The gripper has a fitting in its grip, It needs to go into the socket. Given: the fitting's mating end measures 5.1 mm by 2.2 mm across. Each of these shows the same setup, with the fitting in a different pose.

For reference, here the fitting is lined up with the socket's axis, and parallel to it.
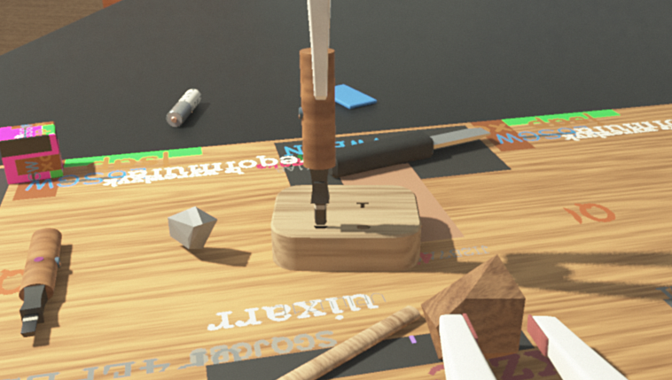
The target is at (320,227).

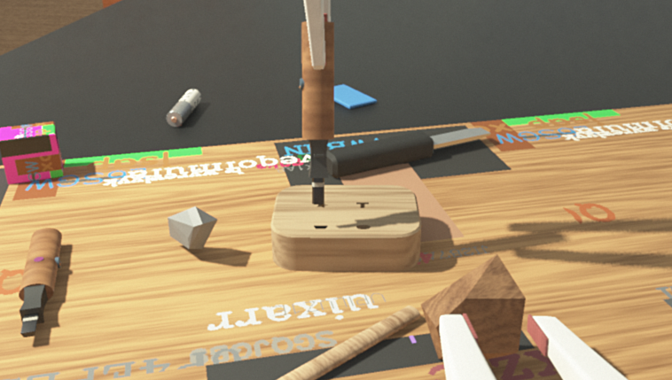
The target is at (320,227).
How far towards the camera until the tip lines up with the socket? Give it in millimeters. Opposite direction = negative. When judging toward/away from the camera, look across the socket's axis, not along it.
0.9

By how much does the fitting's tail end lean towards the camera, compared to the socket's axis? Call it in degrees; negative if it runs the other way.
-19

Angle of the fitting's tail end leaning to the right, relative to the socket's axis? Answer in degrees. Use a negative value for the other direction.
1

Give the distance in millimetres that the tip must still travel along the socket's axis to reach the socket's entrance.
10.2 mm

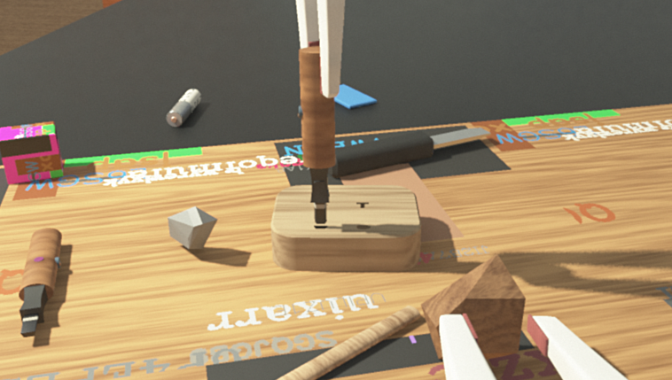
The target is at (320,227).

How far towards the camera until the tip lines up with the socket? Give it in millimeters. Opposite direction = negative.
0.0

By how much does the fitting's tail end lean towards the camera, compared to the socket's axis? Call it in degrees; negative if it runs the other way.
0

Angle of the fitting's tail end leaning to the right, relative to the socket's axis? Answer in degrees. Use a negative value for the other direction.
0

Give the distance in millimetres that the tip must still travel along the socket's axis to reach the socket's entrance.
2.0 mm

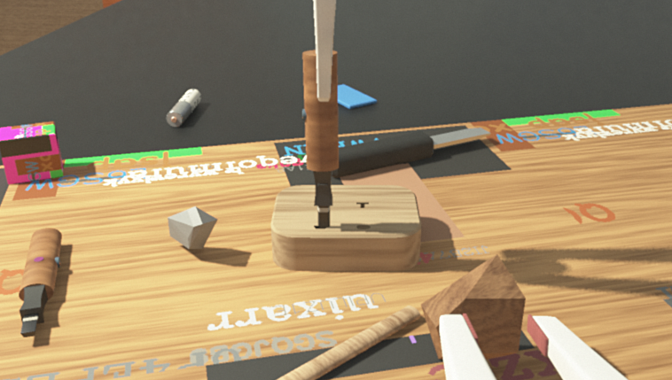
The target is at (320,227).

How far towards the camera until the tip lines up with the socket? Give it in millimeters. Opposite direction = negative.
0.0

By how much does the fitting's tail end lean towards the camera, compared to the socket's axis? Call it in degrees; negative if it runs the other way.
-2

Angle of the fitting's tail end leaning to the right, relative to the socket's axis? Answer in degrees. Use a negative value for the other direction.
0

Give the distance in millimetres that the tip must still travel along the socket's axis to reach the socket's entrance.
0.2 mm

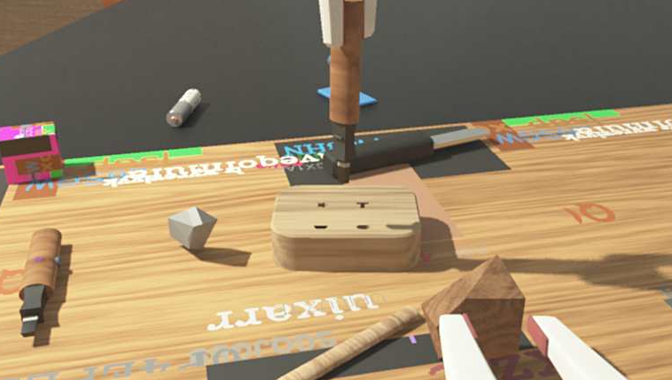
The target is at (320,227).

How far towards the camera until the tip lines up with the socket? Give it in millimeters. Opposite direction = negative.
1.0

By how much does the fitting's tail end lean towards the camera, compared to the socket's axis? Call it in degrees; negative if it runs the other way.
-1

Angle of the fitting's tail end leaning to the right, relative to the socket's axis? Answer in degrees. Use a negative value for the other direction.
2

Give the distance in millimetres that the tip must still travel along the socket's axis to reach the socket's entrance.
19.9 mm

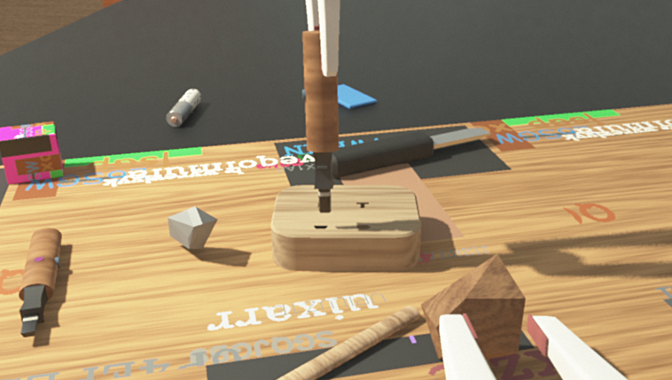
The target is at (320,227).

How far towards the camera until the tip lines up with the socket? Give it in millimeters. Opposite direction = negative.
-0.2

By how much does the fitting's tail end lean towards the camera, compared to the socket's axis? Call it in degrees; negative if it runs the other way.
-8

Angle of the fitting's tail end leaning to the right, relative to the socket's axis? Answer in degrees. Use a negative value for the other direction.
-1

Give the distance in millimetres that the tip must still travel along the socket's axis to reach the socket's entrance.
7.0 mm

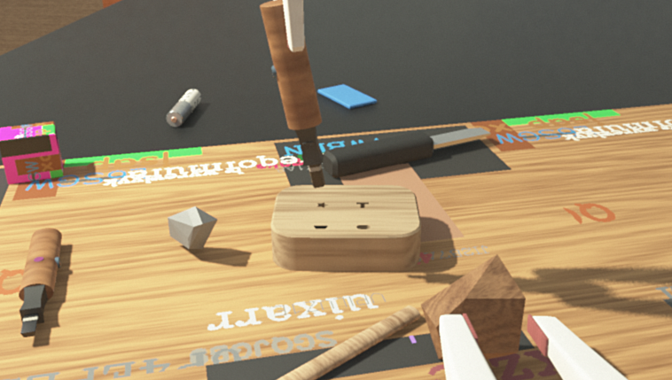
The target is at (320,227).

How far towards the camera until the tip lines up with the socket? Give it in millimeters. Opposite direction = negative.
-7.8

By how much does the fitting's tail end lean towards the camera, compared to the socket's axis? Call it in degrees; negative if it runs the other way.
1

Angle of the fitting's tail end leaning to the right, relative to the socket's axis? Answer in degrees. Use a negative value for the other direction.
-10

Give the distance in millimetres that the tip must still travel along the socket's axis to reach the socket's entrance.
22.4 mm

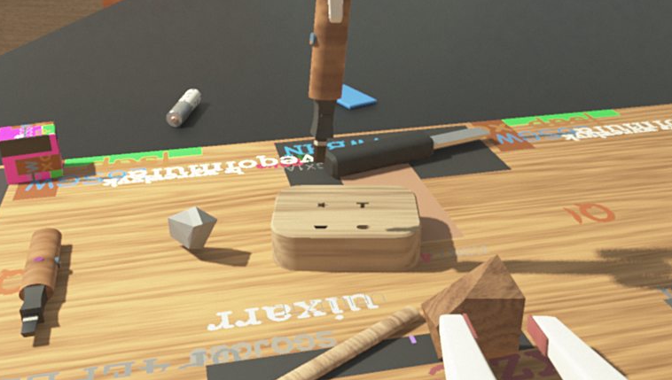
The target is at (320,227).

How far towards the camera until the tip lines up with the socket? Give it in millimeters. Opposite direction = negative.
0.0

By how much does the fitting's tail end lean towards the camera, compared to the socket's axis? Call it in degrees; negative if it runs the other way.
-3

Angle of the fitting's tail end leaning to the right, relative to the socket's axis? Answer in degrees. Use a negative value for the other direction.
6

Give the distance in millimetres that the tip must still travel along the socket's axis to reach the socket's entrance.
29.3 mm
